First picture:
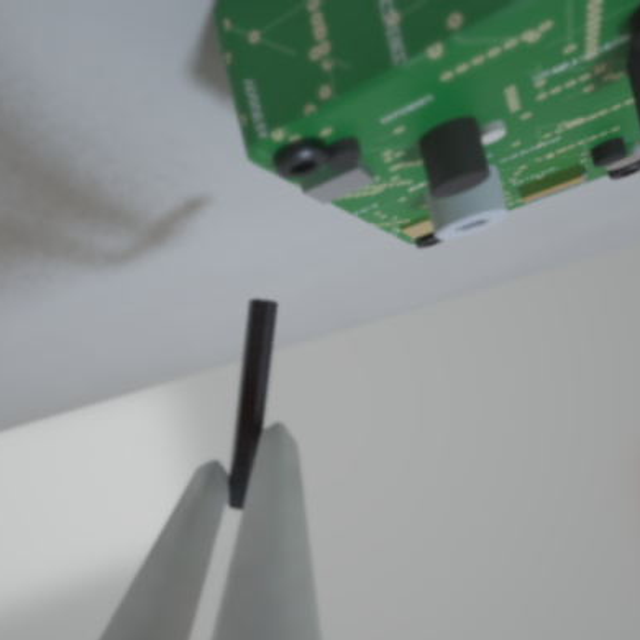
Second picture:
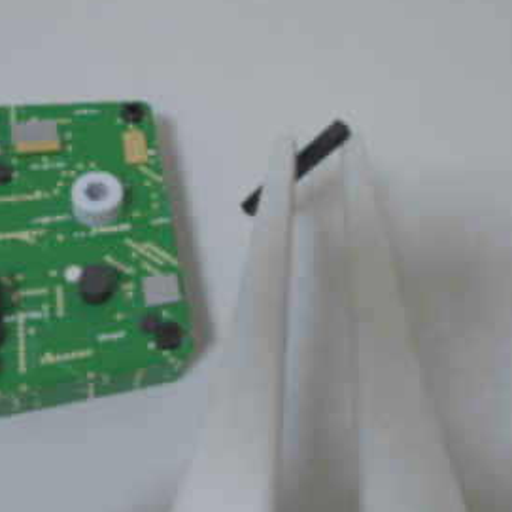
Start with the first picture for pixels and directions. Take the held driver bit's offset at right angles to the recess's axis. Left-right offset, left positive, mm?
36 mm
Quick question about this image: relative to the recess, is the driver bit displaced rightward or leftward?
It's displaced leftward.
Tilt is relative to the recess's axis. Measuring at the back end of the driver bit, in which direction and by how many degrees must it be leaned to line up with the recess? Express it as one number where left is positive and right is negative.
-22°
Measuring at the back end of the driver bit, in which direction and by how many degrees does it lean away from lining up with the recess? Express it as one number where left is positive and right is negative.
+22°
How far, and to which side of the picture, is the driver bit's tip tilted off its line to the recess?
22° to the right
